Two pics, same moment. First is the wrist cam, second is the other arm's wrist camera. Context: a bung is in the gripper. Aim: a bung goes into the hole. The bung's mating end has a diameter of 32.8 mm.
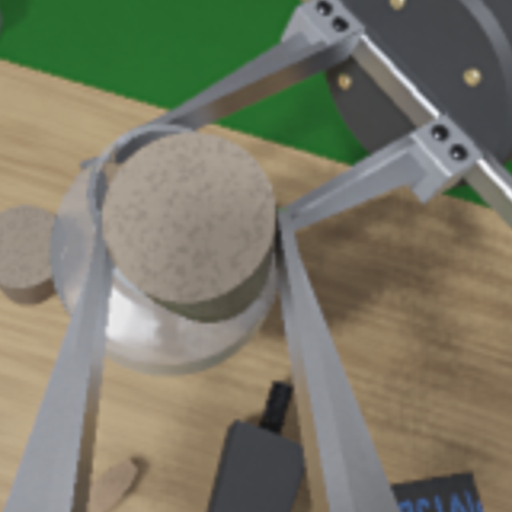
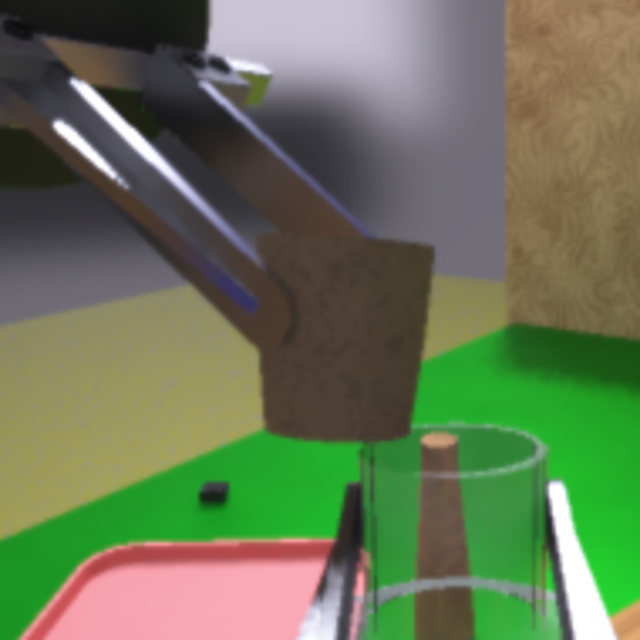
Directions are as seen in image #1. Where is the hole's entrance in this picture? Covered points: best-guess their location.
(160, 190)
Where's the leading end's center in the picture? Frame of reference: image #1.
(210, 262)
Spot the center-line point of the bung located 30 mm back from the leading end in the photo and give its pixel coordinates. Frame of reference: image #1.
(192, 224)
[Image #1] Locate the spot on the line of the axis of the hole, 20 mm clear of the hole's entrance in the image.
(156, 159)
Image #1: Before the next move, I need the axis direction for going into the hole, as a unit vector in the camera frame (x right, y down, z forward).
[0.01, 0.45, 0.89]
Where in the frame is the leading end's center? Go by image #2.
(338, 430)
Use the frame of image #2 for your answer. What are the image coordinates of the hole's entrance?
(453, 447)
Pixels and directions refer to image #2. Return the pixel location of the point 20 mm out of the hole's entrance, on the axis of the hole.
(452, 348)
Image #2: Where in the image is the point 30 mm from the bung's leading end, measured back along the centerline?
(345, 279)
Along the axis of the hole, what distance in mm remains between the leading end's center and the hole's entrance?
3.4 mm
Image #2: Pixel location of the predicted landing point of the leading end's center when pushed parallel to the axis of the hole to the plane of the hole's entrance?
(338, 446)
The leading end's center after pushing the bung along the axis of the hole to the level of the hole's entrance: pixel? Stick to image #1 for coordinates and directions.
(209, 265)
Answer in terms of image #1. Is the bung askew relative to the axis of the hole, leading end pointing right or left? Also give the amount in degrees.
Right, 7 degrees
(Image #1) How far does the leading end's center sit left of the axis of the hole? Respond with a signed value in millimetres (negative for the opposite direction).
-11.2
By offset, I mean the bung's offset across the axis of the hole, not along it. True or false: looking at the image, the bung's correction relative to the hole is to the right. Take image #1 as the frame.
False
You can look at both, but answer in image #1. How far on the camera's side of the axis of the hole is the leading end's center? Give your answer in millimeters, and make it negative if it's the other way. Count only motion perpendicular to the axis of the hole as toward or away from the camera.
+20.2
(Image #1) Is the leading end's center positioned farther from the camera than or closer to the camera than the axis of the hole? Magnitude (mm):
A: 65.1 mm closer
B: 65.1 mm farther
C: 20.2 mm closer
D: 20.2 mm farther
C
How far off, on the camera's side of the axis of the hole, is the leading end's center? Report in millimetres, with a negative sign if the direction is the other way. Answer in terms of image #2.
-2.7
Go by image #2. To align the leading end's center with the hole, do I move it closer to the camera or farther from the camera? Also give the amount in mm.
Closer, 2.7 mm
